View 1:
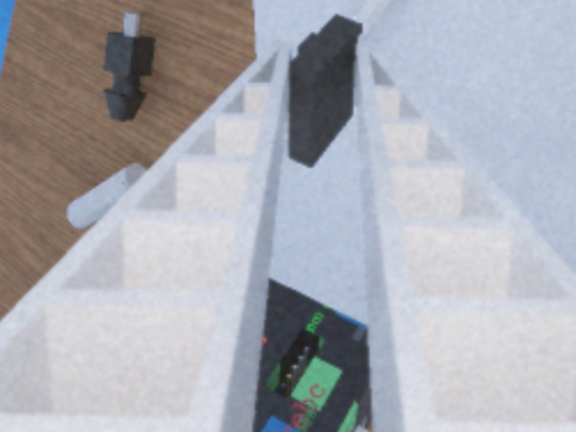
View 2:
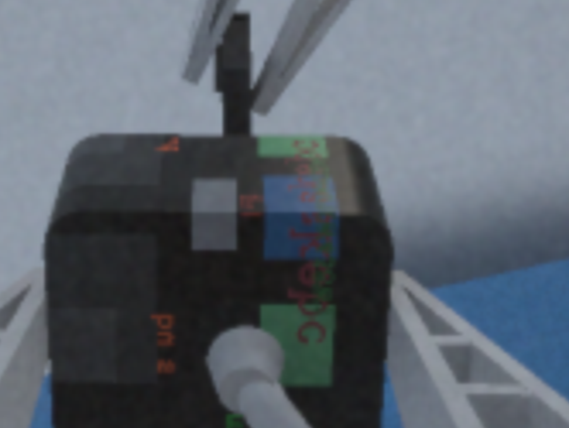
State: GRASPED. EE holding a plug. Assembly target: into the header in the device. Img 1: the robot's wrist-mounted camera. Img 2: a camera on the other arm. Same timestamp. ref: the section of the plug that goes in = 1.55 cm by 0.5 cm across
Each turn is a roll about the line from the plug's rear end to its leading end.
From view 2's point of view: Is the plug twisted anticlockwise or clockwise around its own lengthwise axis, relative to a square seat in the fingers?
anticlockwise
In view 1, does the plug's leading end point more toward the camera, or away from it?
away
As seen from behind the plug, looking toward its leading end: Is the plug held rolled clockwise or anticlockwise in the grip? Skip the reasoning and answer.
clockwise
